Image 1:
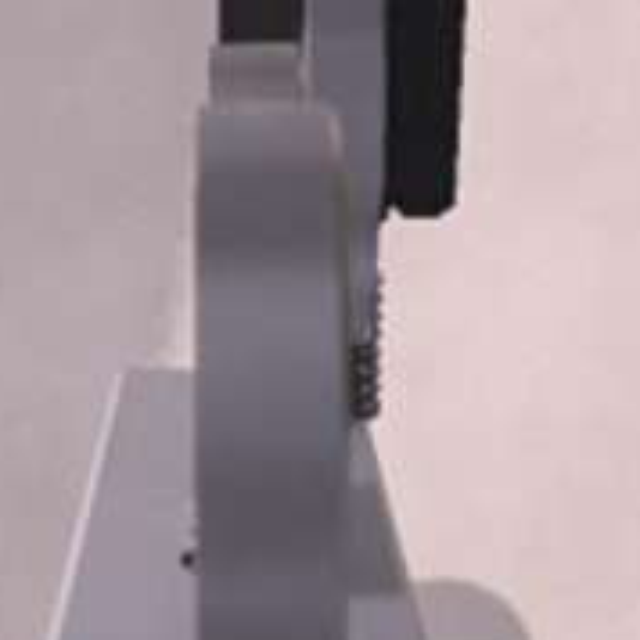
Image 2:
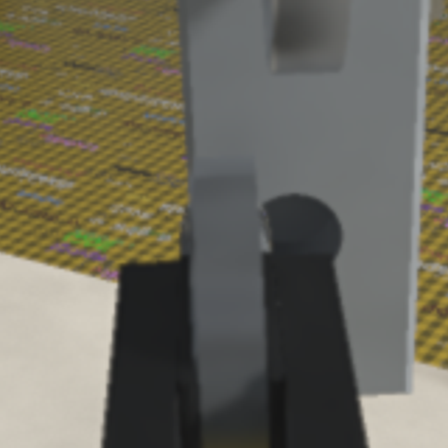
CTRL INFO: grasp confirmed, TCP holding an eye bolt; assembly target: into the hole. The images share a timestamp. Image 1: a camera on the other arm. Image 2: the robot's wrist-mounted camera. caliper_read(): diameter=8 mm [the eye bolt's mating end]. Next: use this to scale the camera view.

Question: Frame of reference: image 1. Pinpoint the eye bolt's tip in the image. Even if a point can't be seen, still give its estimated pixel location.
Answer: (329, 416)
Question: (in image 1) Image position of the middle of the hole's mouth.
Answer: (250, 414)
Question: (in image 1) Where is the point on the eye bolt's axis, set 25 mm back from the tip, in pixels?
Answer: (335, 55)
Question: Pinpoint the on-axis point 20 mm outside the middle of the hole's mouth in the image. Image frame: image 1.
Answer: (249, 134)
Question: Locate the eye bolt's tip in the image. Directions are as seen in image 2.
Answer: (224, 226)
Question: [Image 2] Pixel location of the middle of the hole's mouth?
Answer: (292, 238)
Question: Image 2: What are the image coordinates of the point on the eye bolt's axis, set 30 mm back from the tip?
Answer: (232, 426)
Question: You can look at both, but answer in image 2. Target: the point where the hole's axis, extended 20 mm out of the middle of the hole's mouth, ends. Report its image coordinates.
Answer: (307, 363)
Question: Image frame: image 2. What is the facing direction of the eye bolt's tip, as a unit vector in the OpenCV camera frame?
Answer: [0.00, -0.58, 0.81]
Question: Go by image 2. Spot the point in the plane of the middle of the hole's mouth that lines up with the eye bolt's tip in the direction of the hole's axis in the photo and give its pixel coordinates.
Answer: (224, 225)
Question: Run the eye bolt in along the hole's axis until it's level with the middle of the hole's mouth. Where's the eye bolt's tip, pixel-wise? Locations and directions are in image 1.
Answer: (329, 418)
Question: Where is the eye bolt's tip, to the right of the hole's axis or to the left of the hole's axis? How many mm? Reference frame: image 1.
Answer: right, 6.0 mm
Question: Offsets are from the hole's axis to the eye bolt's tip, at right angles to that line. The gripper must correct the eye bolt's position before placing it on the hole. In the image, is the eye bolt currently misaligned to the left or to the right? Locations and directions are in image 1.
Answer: To the right
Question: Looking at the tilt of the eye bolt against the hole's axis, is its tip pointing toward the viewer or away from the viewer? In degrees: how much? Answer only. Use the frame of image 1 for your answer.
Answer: 0.0°
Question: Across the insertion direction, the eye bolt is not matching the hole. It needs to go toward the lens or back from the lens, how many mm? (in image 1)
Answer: Back from the lens, 1.5 mm.
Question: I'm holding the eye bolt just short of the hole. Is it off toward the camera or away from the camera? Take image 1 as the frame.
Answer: It's off toward the camera.
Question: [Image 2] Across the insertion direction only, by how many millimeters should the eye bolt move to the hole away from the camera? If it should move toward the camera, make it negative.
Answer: +2.0 mm
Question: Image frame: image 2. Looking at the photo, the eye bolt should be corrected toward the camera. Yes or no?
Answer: No
